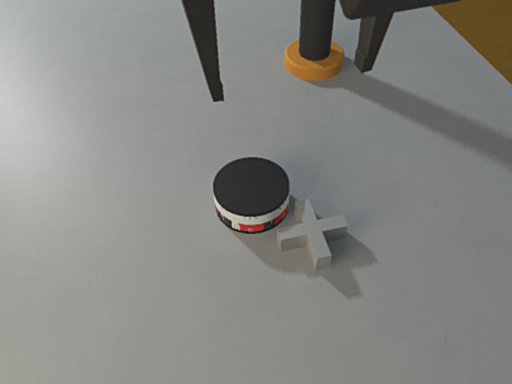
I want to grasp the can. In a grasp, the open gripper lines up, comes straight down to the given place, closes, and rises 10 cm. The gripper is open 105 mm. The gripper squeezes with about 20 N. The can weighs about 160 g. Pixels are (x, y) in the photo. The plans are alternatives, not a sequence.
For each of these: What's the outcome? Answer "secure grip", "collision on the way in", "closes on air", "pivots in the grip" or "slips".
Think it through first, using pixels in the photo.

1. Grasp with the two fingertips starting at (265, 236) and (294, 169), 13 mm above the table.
Way in: clear.
The fingers overlap it by 22 mm from their tips.
They meet a corner or a slope.
That's too steep for friction to hold.
Answer: slips

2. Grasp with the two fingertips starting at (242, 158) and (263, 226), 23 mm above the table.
Way in: clear.
The fingers overlap it by 12 mm from their tips.
Width at the pads: 84 mm
Once gripped, the pads press on it head-on.
Weight: about 160 g
Center of mass: (251, 194), 2 mm horizontally from the middle of where it's gripped
The pads can hold that.
Answer: secure grip

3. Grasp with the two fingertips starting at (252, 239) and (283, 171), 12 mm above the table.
Way in: clear.
The fingers overlap it by 23 mm from their tips.
Width at the pads: 79 mm
Once gripped, the pads press on it about 20° from head-on.
Weight: about 160 g
Center of mass: (251, 194), 21 mm horizontally from the middle of where it's gripped
The pads can hold that.
Answer: secure grip

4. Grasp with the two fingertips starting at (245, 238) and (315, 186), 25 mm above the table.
Way in: clear.
The fingers overlap it by 10 mm from their tips.
They meet a corner or a slope.
That's too steep for friction to hold.
Answer: slips

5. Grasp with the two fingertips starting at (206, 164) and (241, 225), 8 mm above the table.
Way in: a finger hits the can at (247, 209).
Answer: collision on the way in
